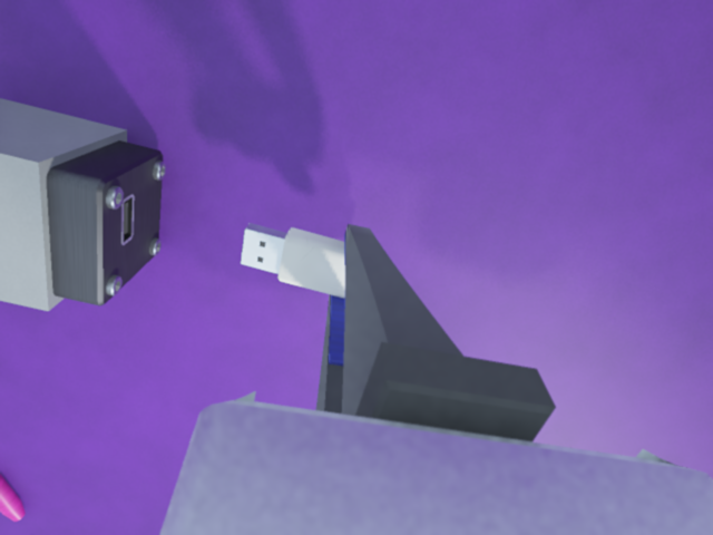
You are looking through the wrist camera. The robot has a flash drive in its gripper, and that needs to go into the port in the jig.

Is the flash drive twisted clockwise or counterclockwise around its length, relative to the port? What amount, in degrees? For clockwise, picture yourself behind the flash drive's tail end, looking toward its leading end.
4 degrees counterclockwise
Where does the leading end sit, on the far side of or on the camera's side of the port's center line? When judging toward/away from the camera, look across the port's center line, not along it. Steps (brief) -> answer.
Leading end at (245, 243), port at (127, 219)
Gap along the axis ≈ 33.6 mm
Pushed straight in, it lands at (130, 216)
Its miss has a component of 2.2 px away from the camera
Scale that way ≈ 1.51 px/mm
Offset = 2.2 / 1.51 = 1.5 mm
Answer: Far side
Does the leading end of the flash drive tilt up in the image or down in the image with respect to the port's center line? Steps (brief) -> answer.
Leading end at (245, 243)
30 mm back along its center line: (343, 269)
If it were straight, that would be at (343, 267)
The difference has a component of 3.0 px down in the image
At about 3.37 px/mm, that's 3.0 / 3.37 = 0.9 mm
Its tail end leans asin(0.9 / 30) = 2° that way, so its leading end points up in the image
Answer: Up
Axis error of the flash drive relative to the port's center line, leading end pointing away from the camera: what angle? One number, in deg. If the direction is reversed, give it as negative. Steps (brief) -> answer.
If it were straight, the flash drive would be seen about 80° from end-on
It's seen about 77° from end-on
Its tail end leans 80 - 77 = 3° towards the camera, so its leading end points away from the camera
Answer: 3
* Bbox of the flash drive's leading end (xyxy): [240, 222, 249, 264]
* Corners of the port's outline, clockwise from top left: (123, 202), (132, 196), (131, 236), (122, 243)
